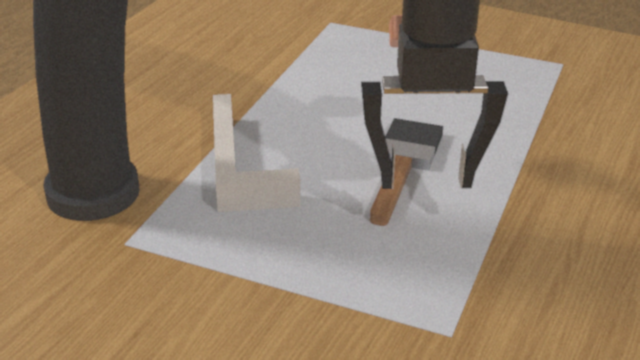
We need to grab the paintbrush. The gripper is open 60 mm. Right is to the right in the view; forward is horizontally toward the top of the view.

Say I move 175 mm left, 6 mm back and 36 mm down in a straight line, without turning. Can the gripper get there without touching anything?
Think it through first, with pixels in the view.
Path of the gripper's tip: [425, 183] to [232, 218]
Height above the table: 52 mm to 16 mm
Nothing is in the way.
Answer: Yes.
